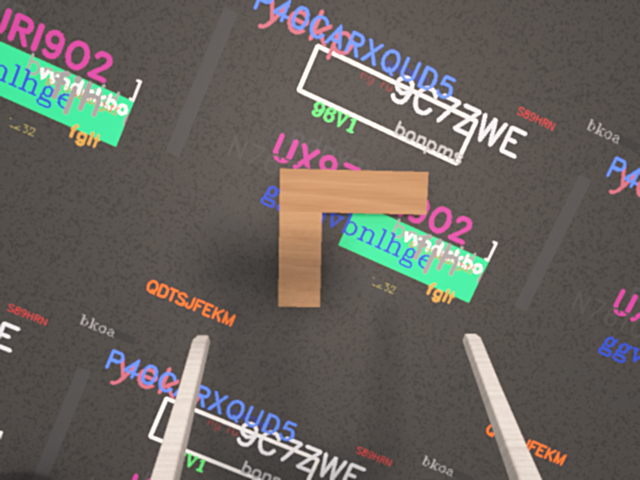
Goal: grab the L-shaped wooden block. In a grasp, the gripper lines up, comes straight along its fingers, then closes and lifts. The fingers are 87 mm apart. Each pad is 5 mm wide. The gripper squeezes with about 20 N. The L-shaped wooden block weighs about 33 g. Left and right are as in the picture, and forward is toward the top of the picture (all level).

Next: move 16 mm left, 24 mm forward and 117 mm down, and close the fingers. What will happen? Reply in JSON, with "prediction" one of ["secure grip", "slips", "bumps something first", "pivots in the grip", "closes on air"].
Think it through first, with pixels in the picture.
Open fingertips: (229, 237) and (368, 237)
Their height above the table: 9 mm
Way in: clear.
The fingers overlap it by 8 mm from their tips.
Width at the pads: 25 mm
Once gripped, the pads press on it head-on.
Weight: about 33 g
Center of mass: (331, 218)
The pads can hold that.
Answer: {"prediction": "secure grip"}
